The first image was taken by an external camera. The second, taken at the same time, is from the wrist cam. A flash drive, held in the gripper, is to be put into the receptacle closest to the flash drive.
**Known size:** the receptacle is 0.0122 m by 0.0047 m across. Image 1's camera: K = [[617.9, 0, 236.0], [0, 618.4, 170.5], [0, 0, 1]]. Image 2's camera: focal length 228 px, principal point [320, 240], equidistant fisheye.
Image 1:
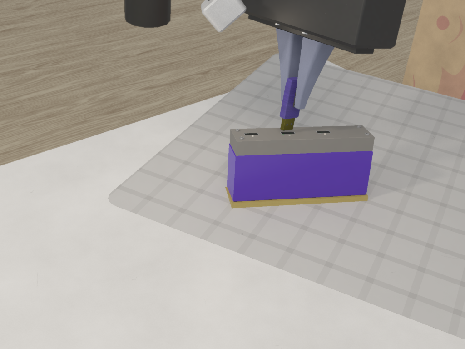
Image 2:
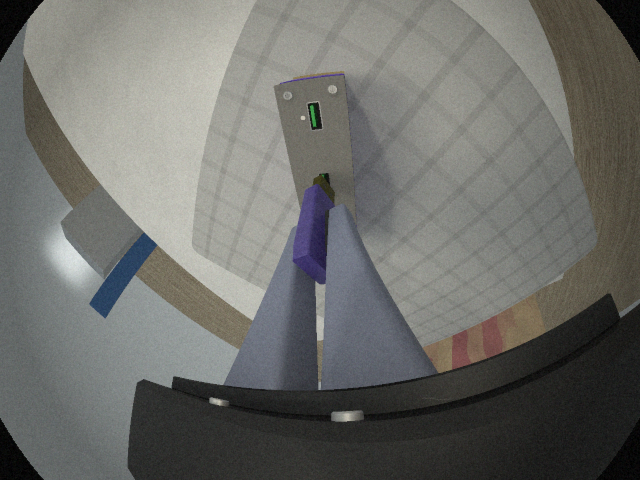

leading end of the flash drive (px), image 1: [286, 129]
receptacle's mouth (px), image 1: [287, 133]
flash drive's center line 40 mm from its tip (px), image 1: [294, 87]
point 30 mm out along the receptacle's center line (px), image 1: [290, 101]
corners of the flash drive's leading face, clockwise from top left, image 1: [279, 129], [289, 127], [293, 129], [283, 130]
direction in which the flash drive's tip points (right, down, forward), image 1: [-0.15, 0.89, 0.43]
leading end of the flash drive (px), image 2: [324, 185]
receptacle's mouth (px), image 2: [325, 184]
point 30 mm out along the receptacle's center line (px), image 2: [321, 221]
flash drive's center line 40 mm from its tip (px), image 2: [317, 251]
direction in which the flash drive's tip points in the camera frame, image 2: [0.08, -0.74, 0.67]
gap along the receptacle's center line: 3.8 mm
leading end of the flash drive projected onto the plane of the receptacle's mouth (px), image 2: [324, 181]
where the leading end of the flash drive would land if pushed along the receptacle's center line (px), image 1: [286, 133]
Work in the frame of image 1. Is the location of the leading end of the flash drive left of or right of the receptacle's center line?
left
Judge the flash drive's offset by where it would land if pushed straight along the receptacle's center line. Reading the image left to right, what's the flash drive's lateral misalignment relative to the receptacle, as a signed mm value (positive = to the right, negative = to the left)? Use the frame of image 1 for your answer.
-1.5 mm
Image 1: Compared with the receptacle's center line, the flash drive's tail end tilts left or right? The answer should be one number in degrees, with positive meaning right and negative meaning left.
6
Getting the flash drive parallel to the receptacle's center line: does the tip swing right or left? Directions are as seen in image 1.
right
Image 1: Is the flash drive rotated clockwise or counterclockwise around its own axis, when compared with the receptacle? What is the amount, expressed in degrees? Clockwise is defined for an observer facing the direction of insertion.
counterclockwise, 25°
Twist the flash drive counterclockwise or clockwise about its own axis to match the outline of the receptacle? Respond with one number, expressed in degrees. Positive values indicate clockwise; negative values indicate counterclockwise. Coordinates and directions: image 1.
25
